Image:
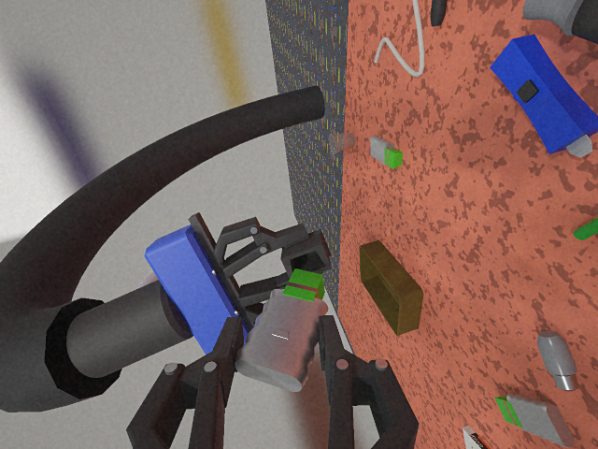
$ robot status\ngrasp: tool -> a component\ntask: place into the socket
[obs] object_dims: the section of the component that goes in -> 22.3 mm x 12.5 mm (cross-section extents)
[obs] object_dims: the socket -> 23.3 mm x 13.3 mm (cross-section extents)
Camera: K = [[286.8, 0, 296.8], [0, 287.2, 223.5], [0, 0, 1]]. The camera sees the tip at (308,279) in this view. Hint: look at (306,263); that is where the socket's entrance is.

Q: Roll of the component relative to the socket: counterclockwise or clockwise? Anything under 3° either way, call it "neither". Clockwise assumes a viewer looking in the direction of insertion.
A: clockwise
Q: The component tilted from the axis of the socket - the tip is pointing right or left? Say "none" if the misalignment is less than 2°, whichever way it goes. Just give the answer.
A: right
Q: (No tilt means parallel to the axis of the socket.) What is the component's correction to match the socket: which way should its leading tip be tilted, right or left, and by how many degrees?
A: Left, 17.0 degrees
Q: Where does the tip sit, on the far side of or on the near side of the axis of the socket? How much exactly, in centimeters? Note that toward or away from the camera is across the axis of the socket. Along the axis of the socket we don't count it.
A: far side, 0.3 cm
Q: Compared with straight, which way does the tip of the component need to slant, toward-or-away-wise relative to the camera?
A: Away from the camera
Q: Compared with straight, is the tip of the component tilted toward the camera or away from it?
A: The tip is tilted 10.9° toward the camera.
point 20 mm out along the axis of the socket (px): (306,278)
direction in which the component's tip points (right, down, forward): [0.30, -0.47, 0.83]
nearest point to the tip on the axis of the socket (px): (306,274)
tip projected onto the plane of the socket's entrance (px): (308,268)
